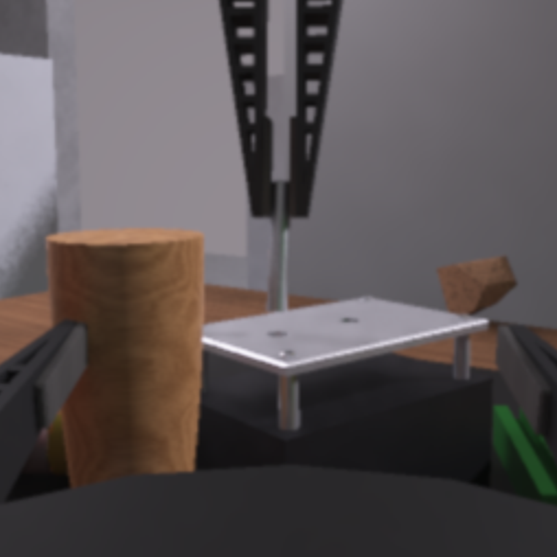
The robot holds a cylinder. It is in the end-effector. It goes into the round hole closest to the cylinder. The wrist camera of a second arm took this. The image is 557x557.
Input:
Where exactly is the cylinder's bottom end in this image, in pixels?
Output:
(276, 311)
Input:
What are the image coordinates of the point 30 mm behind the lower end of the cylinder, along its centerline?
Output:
(280, 208)
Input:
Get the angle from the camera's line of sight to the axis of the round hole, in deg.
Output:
77 degrees
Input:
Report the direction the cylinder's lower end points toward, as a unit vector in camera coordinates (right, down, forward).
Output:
[-0.04, 0.98, -0.17]
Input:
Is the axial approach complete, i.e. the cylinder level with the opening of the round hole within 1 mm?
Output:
No
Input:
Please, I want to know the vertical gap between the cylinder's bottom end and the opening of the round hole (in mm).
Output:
6.4 mm
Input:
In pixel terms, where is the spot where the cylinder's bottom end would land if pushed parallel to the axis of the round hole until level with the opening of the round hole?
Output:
(276, 334)
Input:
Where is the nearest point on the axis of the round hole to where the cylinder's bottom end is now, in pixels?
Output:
(277, 311)
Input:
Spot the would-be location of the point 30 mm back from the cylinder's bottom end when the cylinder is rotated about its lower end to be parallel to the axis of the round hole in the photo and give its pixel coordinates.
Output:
(276, 205)
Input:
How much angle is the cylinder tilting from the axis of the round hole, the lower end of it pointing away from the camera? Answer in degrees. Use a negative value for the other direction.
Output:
-16
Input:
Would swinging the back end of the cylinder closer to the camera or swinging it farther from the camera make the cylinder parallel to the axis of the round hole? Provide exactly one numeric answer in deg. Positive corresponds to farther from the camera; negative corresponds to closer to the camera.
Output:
-16
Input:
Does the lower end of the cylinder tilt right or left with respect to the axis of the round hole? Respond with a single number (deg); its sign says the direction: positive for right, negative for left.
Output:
-3
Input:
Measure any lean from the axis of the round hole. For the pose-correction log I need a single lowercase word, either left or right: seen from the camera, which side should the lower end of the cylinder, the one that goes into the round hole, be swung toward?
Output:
right
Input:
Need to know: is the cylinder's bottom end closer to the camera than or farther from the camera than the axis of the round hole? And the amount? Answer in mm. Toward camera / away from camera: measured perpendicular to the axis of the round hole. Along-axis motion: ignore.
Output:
Unclear from this view: probably between 4.0 mm closer and 8.0 mm farther. A closer look or another angle would help.
